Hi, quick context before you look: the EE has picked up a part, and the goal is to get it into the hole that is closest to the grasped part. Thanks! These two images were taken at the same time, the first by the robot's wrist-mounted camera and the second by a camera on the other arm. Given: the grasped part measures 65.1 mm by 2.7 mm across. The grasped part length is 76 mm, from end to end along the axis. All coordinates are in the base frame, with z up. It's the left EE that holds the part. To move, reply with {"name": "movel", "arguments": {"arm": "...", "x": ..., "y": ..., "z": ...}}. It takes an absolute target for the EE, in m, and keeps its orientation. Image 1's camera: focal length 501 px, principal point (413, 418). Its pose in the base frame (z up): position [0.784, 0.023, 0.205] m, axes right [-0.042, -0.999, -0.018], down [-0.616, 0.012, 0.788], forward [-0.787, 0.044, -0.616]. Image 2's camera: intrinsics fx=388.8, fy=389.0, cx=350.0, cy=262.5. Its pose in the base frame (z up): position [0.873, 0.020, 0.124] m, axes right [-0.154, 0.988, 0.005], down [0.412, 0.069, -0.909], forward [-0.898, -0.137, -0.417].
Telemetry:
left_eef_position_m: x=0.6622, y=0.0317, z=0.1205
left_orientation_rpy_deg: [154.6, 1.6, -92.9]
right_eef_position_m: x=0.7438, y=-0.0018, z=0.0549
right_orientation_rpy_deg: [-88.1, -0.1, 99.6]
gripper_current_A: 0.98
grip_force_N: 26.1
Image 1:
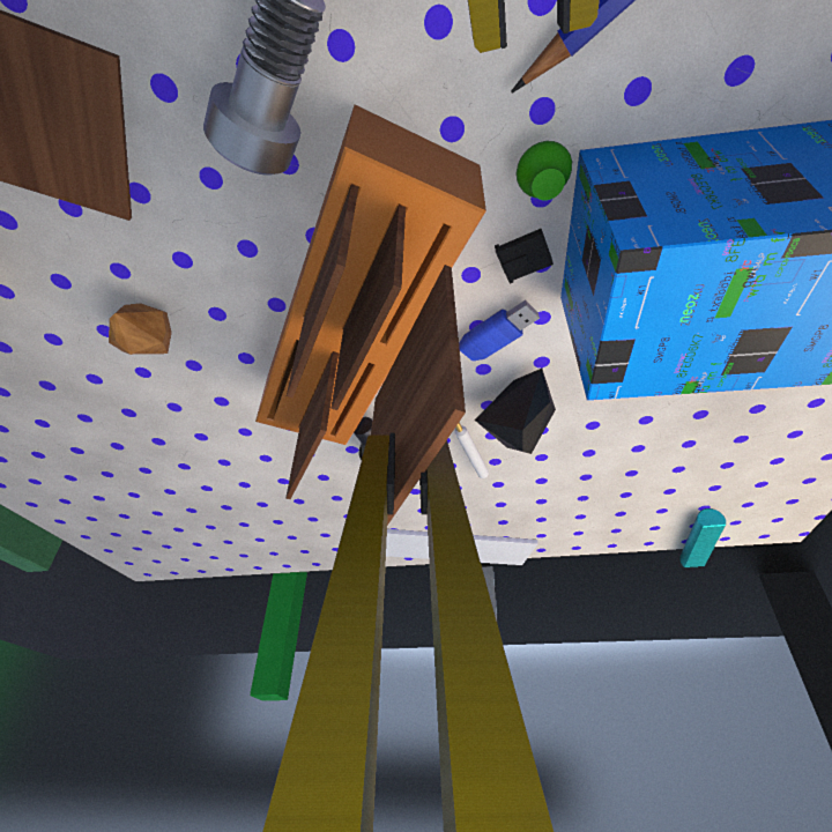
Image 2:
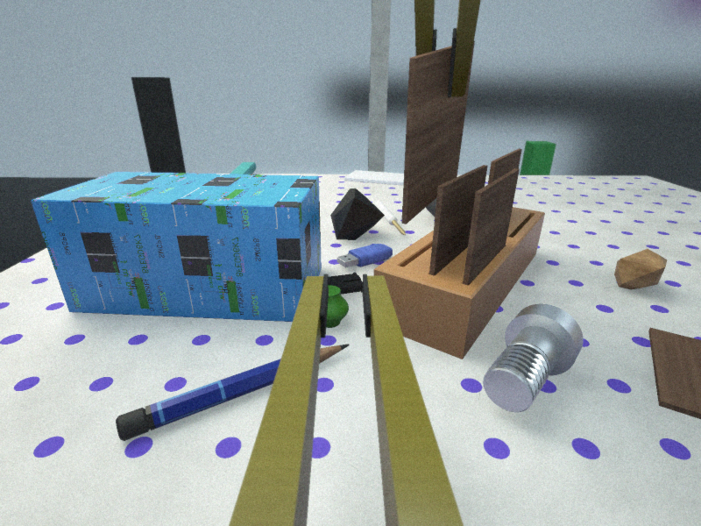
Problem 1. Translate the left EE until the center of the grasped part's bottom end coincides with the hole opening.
{"name": "movel", "arguments": {"arm": "left", "x": 0.6622, "y": 0.0316, "z": 0.0916}}

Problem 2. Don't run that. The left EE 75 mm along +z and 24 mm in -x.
{"name": "movel", "arguments": {"arm": "left", "x": 0.6382, "y": 0.0317, "z": 0.1955}}
